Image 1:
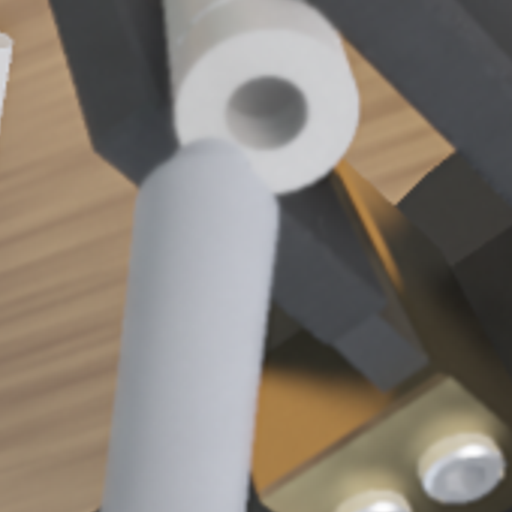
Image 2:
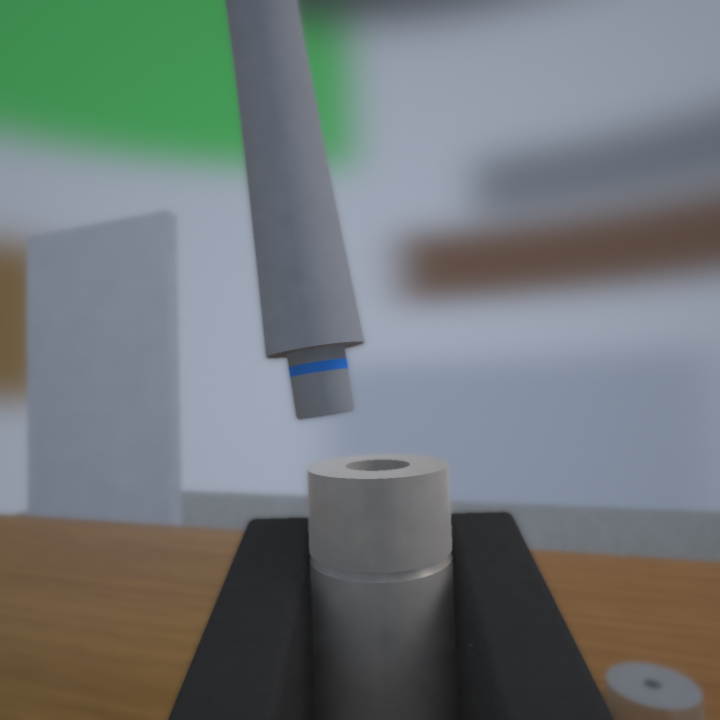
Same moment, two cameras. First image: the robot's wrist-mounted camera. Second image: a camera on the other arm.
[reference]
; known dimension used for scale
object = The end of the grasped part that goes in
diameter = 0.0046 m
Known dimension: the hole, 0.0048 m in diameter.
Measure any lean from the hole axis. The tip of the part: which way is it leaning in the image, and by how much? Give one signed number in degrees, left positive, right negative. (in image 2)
-7°
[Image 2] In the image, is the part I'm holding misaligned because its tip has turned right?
Yes
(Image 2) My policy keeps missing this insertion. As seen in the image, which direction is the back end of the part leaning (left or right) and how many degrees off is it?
Left, 7 degrees
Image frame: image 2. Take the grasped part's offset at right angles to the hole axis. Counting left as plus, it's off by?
3.8 mm
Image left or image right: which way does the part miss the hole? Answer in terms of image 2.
Image left
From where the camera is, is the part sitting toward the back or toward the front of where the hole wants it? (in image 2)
back
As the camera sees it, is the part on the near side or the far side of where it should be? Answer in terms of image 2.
the far side
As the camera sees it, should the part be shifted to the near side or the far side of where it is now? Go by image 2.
the near side
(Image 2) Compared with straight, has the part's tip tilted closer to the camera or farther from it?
Closer to the camera.
